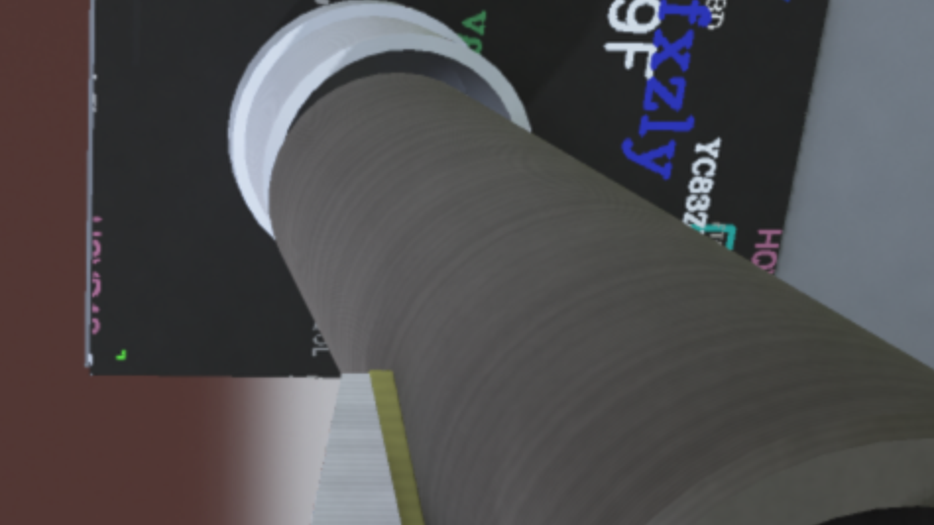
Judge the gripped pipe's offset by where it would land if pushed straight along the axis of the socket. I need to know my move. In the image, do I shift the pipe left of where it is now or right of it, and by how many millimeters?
Right of it, 2 mm

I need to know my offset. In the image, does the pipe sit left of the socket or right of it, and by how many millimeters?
Left of it, 2 mm

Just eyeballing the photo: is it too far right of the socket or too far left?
It's too far left.

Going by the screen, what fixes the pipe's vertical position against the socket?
Bring it higher
